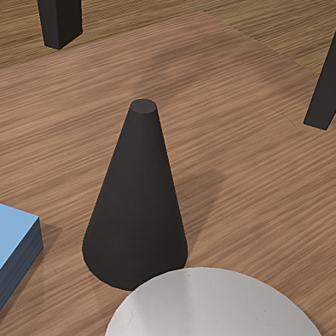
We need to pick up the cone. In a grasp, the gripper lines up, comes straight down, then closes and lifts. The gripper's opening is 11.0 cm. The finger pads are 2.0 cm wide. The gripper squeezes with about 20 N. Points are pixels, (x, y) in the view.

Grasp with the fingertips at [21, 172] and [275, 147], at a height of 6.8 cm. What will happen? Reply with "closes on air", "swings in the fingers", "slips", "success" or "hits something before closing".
success
